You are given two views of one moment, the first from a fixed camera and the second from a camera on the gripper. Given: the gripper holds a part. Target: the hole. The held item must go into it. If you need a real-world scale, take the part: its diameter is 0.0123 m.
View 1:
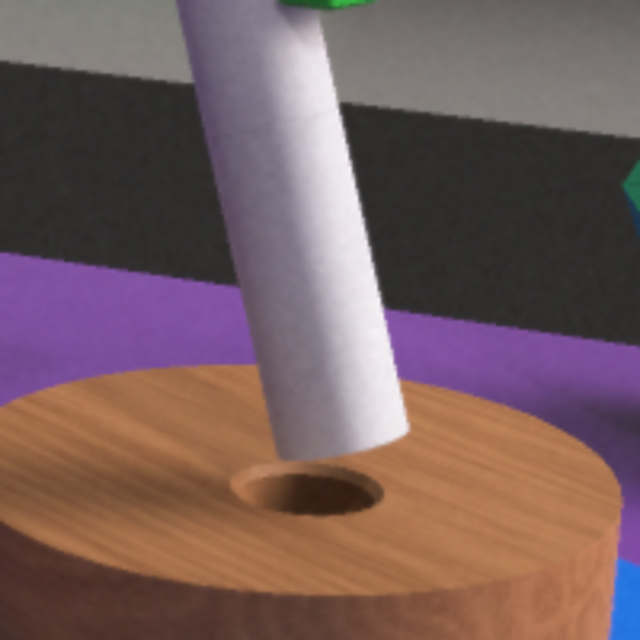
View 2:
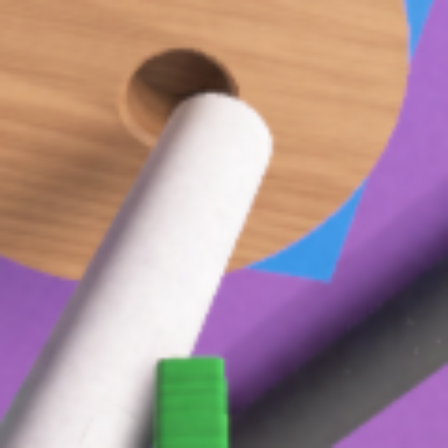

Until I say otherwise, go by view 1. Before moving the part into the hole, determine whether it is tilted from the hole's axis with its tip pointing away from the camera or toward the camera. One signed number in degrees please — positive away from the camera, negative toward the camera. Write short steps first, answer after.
If it were straight, the part would be seen about 71° from end-on
It's seen about 80° from end-on
Its rear end leans 80 - 71 = 9° away from the camera, so its tip points toward the camera
=> -9
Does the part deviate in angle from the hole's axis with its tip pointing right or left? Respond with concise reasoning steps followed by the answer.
Tip at (342, 442)
30 mm back along its center line: (272, 124)
If it were straight, that would be at (363, 124)
The difference has a component of 91.0 px left
At about 11.12 px/mm, that's 91.0 / 11.12 = 8.2 mm
Its rear end leans asin(8.2 / 30) = 16° that way, so its tip points right
=> right
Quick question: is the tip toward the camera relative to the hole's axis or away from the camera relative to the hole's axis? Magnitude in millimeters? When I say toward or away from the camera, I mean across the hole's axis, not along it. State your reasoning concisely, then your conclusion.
View 1: tip at (342, 442), hole at (307, 488)
View 2: tip at (218, 140), hole at (178, 101)
Let g be the gap along the axis, d the offset away from view 1's camera, and s the offset to the right in view 1
s ≈ 3.0 mm
In view 1 it looks 4.4 mm out along the axis: 0.94 g + 0.34 d = 4.4
In view 2 it looks 4.7 mm out along the axis: 0.52 g - 0.75 d - 0.4 s = 4.7
Solving: g = 6.0 mm, d = -3.7 mm
=> toward, 3.7 mm
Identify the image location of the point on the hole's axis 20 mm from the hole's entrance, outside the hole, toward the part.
(319, 283)
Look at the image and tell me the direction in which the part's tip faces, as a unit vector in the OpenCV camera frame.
[0.22, 0.97, 0.09]
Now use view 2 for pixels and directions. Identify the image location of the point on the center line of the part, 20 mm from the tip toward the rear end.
(167, 246)
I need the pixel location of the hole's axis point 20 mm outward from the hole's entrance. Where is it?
(183, 201)
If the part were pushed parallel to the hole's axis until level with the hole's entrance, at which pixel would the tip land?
(216, 112)
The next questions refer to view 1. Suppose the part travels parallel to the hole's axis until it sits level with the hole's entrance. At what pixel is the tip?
(338, 504)
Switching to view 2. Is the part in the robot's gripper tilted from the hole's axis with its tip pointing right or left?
right
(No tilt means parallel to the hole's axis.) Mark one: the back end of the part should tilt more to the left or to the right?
right
